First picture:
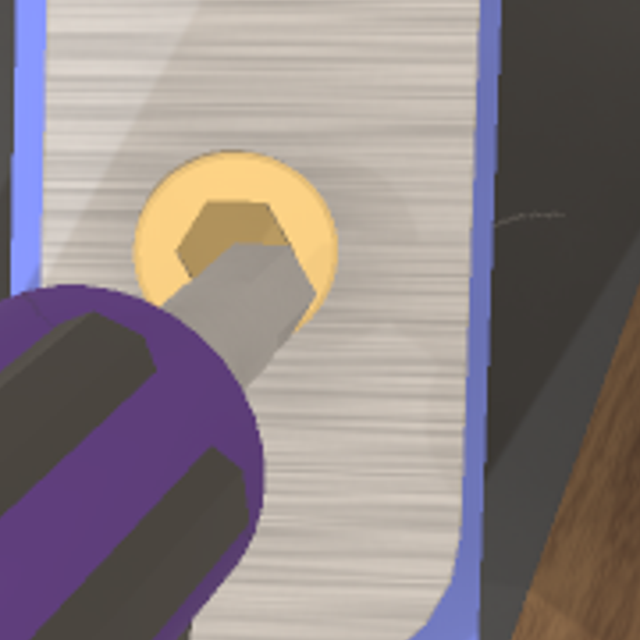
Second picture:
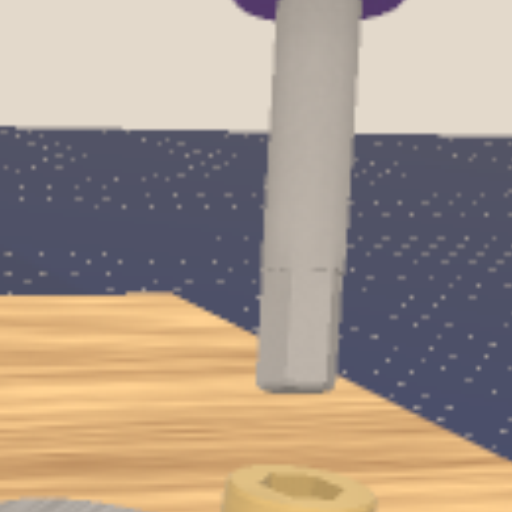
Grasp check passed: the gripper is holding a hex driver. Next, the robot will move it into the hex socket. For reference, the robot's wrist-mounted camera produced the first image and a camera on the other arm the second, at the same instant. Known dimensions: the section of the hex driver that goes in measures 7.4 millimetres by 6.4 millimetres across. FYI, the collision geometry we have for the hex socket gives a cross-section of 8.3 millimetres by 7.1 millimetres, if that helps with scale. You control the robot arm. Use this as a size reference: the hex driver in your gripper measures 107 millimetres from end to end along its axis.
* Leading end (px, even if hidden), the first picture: (264, 288)
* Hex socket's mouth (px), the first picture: (235, 252)
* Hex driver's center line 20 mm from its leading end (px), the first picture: (173, 375)
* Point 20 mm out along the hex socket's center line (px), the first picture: (245, 271)
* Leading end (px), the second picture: (295, 390)
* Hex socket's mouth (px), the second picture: (302, 486)
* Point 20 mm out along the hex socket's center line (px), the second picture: (344, 262)
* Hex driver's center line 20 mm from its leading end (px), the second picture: (309, 156)
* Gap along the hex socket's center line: 8.8 mm
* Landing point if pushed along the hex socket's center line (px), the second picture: (277, 486)
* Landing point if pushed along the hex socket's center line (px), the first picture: (258, 279)
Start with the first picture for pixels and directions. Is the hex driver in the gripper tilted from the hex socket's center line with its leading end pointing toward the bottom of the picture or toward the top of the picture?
Up
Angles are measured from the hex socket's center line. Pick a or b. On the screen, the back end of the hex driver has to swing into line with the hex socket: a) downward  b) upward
b
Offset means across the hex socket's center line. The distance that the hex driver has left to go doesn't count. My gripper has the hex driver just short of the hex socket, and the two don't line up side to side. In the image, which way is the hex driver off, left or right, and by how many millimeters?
Right, 1.6 mm
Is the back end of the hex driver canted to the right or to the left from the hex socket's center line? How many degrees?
18° left
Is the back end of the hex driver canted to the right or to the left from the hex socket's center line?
Left
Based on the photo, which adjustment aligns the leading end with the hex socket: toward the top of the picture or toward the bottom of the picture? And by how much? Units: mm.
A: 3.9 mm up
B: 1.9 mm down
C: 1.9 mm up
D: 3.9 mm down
C
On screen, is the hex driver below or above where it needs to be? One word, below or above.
below
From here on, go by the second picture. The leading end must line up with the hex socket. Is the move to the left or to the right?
Right
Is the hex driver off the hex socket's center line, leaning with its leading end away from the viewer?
No
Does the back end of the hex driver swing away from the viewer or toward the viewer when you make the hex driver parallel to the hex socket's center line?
Toward
